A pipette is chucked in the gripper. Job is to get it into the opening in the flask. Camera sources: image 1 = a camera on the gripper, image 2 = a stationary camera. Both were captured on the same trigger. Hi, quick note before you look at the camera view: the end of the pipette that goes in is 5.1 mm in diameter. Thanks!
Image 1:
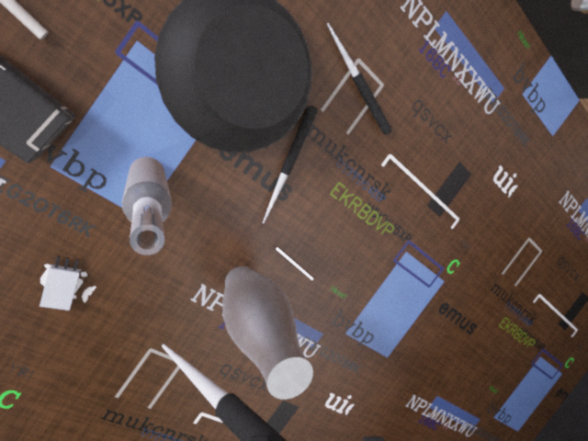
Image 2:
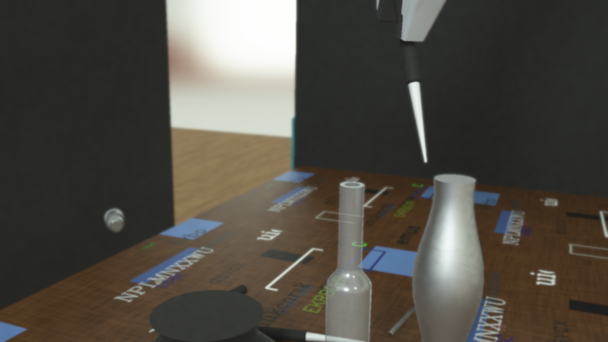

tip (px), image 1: [163, 345]
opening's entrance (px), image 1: [147, 239]
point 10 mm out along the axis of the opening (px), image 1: [147, 250]
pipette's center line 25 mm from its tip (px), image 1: [200, 381]
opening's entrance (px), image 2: [352, 184]
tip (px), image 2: [425, 162]
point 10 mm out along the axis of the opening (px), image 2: [352, 162]
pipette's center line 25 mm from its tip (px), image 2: [417, 109]
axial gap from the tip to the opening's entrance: 8 mm
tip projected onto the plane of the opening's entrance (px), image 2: [424, 179]
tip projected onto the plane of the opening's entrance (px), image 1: [162, 332]

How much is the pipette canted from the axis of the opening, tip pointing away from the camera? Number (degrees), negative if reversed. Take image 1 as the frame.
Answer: 3.1

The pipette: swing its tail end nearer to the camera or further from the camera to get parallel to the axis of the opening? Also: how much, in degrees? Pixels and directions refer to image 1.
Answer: 3.1° further

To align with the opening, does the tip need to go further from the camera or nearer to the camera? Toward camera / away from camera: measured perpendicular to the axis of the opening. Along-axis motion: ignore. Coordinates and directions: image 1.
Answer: nearer
